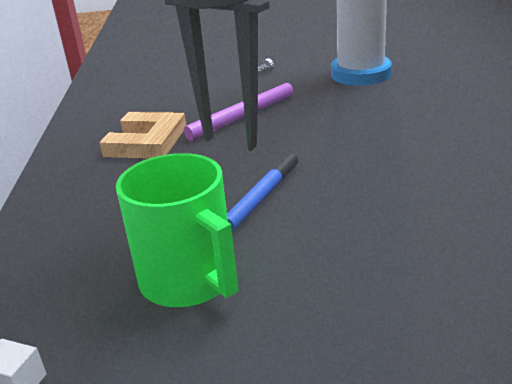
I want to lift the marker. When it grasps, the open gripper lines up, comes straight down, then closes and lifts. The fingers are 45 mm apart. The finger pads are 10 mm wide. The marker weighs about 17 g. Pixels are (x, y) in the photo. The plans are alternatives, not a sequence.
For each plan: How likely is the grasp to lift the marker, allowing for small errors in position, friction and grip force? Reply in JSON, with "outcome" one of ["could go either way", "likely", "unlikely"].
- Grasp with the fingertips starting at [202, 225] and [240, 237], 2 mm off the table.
{"outcome": "could go either way"}
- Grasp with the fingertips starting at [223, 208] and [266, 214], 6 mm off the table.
{"outcome": "likely"}
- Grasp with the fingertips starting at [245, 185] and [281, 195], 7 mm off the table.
{"outcome": "likely"}
